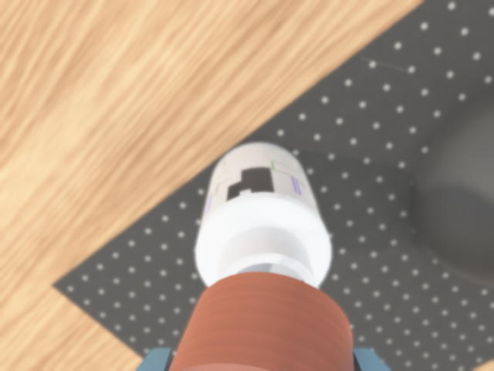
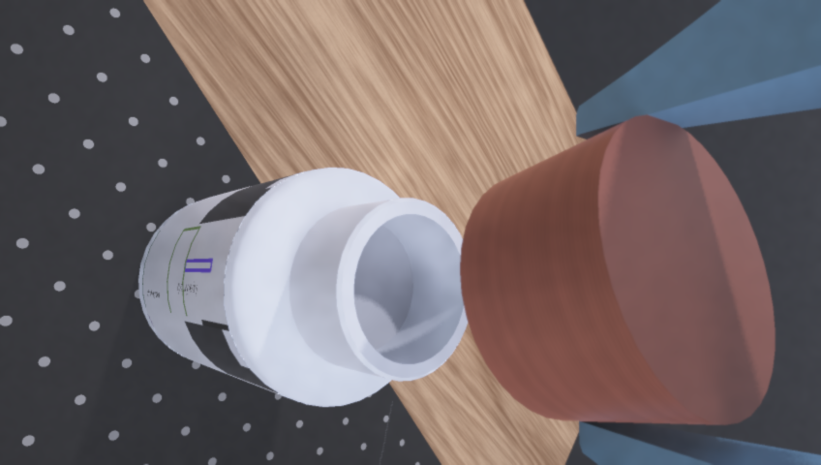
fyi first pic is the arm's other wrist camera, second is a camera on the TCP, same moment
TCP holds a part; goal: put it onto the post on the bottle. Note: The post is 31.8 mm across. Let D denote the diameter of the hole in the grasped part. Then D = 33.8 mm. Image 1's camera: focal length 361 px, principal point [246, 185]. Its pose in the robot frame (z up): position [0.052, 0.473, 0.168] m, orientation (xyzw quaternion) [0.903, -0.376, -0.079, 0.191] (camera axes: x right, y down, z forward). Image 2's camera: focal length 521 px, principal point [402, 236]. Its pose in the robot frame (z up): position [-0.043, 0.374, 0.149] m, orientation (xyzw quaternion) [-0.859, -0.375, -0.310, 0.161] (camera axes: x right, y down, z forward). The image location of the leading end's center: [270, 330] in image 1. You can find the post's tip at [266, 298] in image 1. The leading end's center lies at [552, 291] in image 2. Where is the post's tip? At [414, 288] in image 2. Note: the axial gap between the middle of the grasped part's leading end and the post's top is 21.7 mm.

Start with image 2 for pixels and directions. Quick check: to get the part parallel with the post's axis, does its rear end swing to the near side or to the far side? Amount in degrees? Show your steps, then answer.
If it were straight, the part would be seen about 57° from end-on
It's seen about 51° from end-on
Its rear end leans 57 - 51 = 6° to the near side, so its leading end points to the far side
Answer: Far side, 6°
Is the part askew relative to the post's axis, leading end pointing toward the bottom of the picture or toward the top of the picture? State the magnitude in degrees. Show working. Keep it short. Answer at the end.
Leading end at [552, 291]
20 mm back along its center line: [678, 263]
If it were straight, that would be at [690, 297]
The difference has a component of 32.9 px toward the top of the picture
At about 8.03 px/mm, that's 32.9 / 8.03 = 4.1 mm
Its rear end leans asin(4.1 / 20) = 12° that way, so its leading end points toward the bottom of the picture
Answer: Down, 12°
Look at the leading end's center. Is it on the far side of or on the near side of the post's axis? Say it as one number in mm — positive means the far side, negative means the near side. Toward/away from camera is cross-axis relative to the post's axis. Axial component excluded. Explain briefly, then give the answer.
Image 2: leading end at [552, 291], post at [414, 288]
Image 1: leading end at [270, 330], post at [266, 298]
Let g be the gap along the axis, d the offset away from image 2's camera, and s the offset downward in image 2
s ≈ -0.5 mm
In image 2 it looks 21.2 mm out along the axis: 0.67 g + 0.74 d = 21.2
In image 1 it looks 7.5 mm out along the axis: 0.66 g - 0.75 d + 0.09 s = 7.5
Solving: g = 21.7 mm, d = 9.0 mm
Answer: 9.0
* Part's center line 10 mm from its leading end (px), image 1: [263, 368]
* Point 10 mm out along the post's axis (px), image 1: [268, 322]
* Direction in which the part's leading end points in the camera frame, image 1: [0.21, -0.49, 0.85]
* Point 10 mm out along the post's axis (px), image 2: [456, 290]
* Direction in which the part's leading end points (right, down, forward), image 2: [-0.56, 0.26, 0.79]
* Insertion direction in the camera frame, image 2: [-0.65, 0.04, 0.76]
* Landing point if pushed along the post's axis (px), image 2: [450, 287]
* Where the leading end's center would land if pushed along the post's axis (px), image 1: [266, 273]
